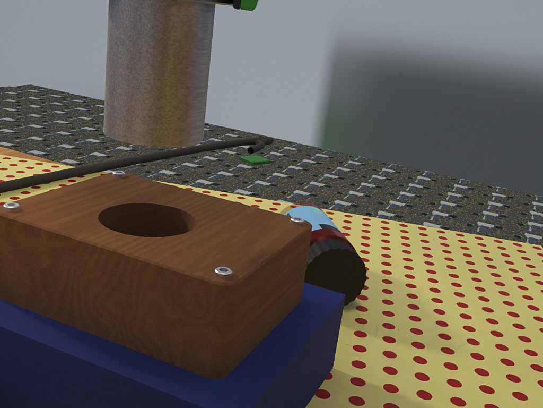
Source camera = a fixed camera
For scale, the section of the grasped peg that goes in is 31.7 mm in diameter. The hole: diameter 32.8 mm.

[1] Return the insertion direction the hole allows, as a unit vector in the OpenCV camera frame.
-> [-0.12, 0.94, 0.30]

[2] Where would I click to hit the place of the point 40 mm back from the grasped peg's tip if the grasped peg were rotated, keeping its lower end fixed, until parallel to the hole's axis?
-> (162, 6)

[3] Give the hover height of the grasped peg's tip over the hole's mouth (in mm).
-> 29 mm

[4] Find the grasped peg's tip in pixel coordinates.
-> (153, 134)

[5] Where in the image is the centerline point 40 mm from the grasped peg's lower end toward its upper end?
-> (162, 6)

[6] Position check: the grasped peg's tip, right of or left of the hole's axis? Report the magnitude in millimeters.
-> 0 mm

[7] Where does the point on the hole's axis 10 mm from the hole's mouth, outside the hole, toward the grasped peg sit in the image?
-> (150, 190)

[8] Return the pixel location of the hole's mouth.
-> (148, 218)

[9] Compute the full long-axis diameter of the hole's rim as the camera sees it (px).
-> 98 px

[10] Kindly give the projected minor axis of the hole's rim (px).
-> 34 px

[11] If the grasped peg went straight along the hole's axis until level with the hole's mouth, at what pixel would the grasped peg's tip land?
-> (148, 219)

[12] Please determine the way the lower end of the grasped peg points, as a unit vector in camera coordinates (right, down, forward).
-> [-0.12, 0.94, 0.31]

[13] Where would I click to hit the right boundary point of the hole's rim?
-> (196, 221)
